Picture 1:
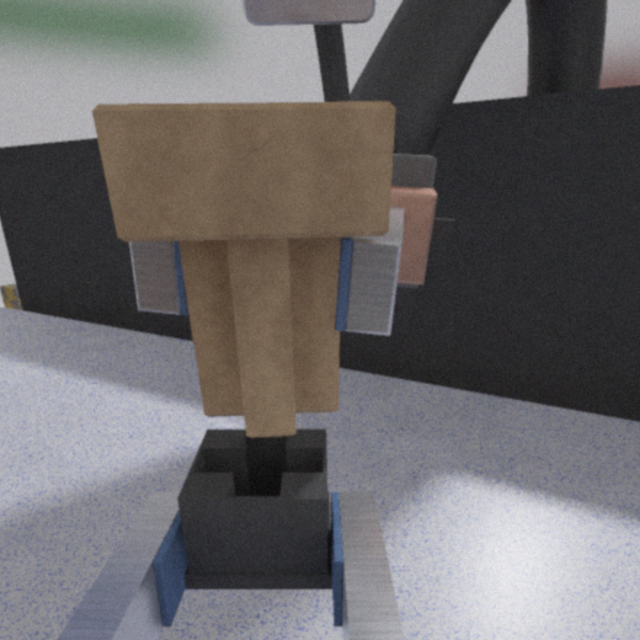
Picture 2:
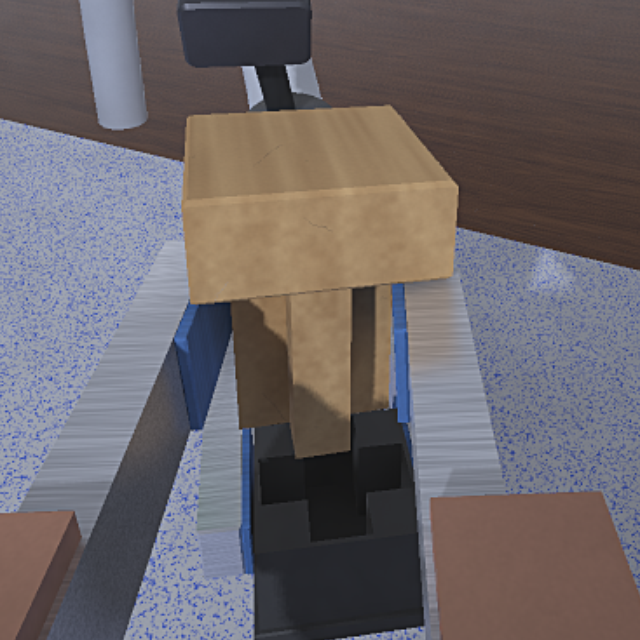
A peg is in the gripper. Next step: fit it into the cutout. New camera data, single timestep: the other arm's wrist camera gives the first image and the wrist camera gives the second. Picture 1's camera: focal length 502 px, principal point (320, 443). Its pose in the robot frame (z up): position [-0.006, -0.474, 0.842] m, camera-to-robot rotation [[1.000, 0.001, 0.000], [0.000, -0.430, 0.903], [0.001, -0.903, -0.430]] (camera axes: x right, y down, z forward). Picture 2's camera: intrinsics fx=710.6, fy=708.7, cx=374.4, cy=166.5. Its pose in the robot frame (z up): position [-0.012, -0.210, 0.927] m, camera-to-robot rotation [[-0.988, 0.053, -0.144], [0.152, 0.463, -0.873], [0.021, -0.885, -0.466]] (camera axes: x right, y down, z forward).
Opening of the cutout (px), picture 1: (260, 459)
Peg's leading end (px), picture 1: (272, 406)
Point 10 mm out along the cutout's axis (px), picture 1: (258, 431)
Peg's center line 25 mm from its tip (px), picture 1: (266, 319)
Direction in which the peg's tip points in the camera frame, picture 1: [0.01, 0.86, 0.52]
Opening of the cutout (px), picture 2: (334, 472)
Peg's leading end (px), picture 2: (312, 405)
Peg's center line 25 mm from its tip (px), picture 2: (310, 321)
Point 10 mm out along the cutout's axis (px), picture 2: (333, 443)
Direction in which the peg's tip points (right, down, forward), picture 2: [-0.02, 0.93, 0.38]
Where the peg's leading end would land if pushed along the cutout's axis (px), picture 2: (313, 463)
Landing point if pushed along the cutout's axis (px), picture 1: (275, 466)
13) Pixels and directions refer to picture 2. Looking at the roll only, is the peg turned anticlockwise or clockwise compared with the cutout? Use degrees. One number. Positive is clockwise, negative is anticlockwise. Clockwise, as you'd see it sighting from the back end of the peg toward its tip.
-4
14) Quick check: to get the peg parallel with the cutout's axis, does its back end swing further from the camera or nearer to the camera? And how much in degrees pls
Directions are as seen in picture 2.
2° nearer
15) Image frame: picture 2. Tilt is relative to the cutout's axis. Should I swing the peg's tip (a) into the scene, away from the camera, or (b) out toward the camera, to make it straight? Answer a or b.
a
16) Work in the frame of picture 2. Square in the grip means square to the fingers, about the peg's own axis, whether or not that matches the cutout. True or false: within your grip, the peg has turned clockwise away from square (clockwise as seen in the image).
False
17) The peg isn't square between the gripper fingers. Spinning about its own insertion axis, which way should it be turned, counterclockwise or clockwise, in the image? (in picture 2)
clockwise
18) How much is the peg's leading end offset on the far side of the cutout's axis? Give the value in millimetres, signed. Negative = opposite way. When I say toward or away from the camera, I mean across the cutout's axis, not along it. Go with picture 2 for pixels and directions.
3
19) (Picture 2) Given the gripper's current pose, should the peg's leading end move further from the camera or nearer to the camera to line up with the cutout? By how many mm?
3 mm nearer
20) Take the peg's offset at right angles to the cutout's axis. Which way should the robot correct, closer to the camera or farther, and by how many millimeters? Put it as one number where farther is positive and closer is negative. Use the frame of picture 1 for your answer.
+4 mm
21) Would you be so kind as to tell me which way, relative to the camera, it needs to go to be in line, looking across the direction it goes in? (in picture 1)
Away from the camera
